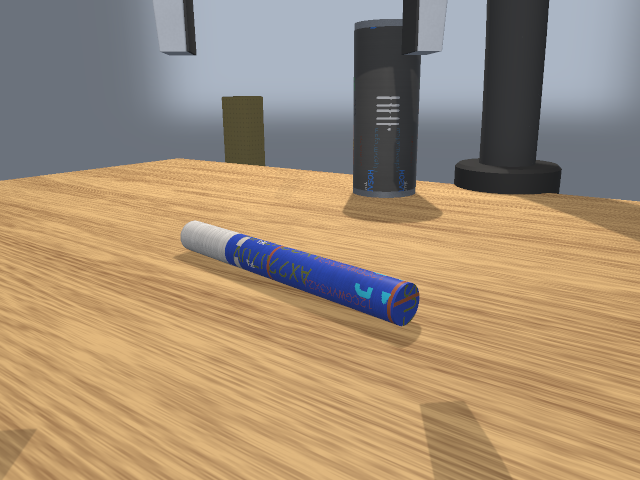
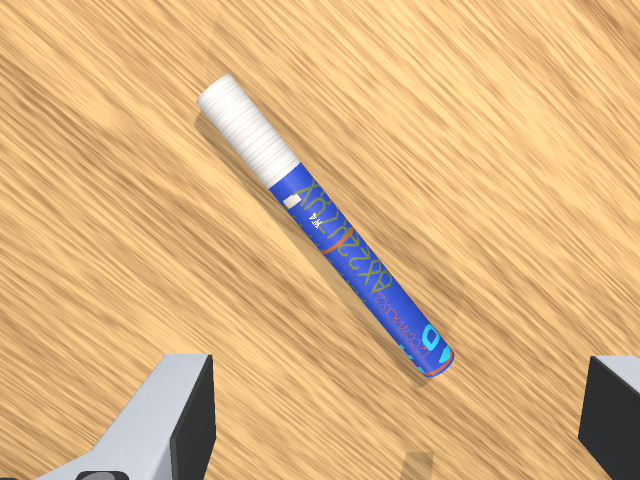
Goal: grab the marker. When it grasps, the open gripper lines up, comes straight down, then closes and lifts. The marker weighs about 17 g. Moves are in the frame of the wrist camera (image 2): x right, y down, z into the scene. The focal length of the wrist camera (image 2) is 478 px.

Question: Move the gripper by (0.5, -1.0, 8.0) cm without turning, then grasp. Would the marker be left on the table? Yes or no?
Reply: Yes

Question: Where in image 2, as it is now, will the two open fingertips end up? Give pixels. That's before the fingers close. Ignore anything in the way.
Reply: (274, 303) and (483, 304)
